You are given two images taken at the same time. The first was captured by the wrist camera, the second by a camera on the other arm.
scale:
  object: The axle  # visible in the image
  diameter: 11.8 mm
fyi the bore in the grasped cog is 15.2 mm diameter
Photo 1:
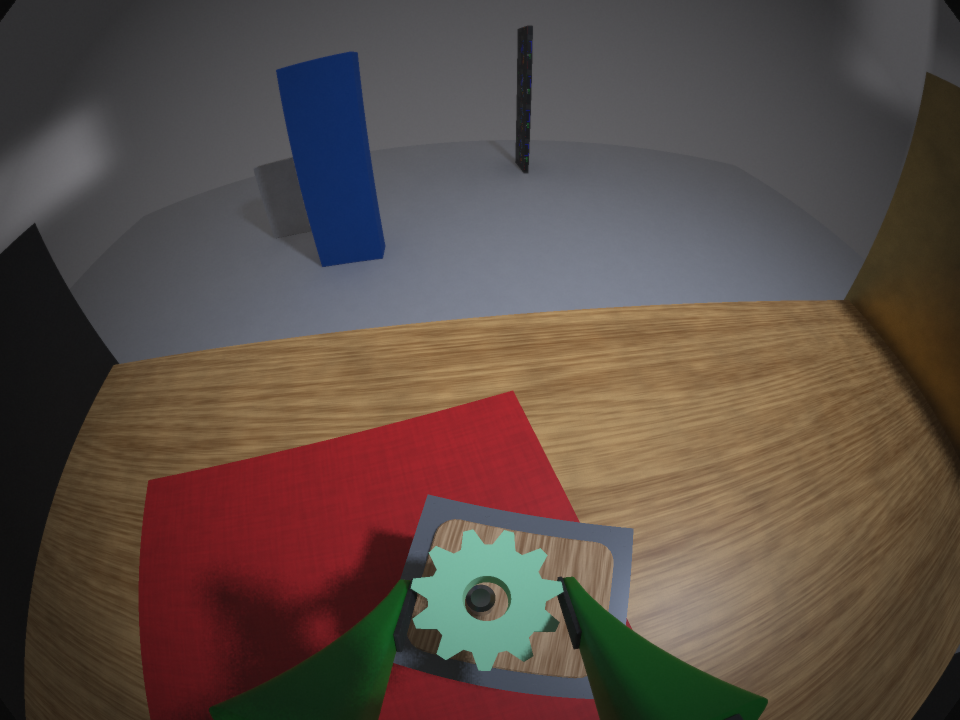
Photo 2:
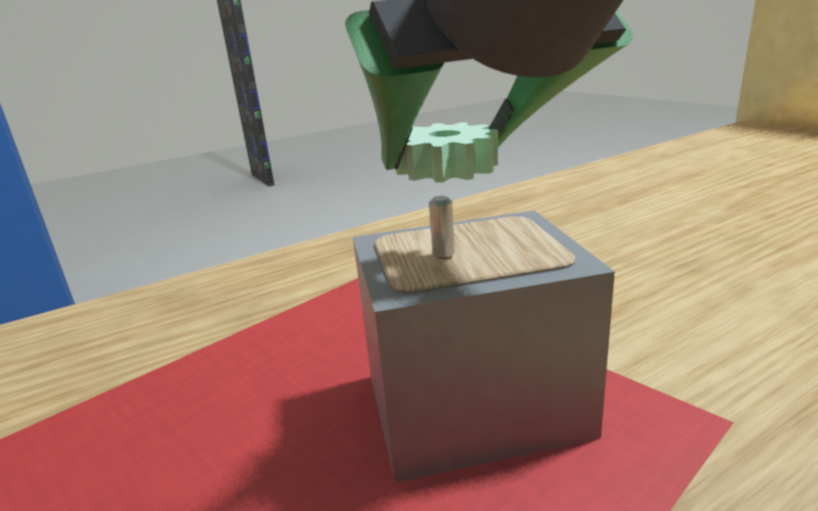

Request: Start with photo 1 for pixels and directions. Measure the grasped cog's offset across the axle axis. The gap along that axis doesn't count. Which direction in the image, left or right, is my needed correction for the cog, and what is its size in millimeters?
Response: Left, 2 mm

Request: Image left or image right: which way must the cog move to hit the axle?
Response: Image left

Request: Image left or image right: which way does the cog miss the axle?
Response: Image right

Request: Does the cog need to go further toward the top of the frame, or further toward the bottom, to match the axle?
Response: Further toward the top
